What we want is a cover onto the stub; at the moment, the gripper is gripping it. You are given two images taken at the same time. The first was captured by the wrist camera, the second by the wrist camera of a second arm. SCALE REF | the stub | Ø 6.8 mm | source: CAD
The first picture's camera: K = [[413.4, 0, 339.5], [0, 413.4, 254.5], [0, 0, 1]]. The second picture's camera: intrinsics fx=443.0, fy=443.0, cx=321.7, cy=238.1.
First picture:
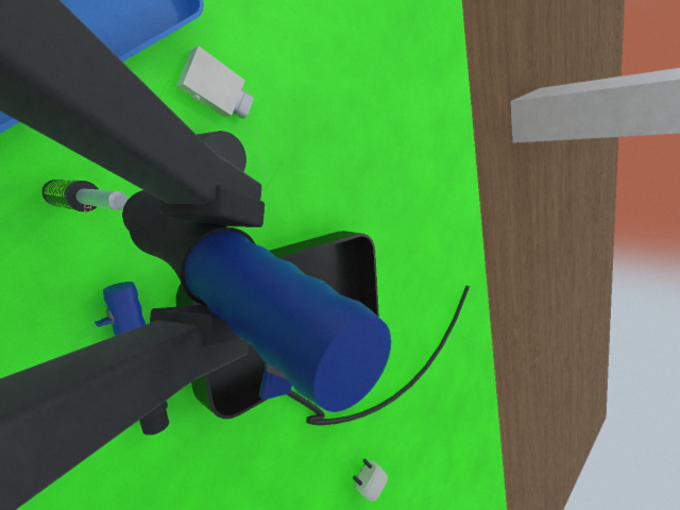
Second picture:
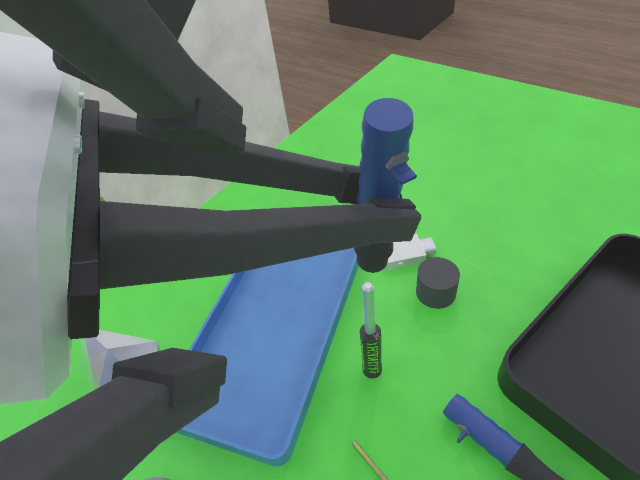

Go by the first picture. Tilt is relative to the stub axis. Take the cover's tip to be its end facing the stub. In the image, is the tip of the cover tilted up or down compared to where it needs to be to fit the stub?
up
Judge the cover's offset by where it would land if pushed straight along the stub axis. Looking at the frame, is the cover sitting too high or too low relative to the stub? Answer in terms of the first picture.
Too low
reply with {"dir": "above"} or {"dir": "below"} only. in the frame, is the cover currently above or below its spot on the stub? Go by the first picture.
{"dir": "below"}
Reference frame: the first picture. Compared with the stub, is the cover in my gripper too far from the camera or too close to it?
It's too far from the camera.
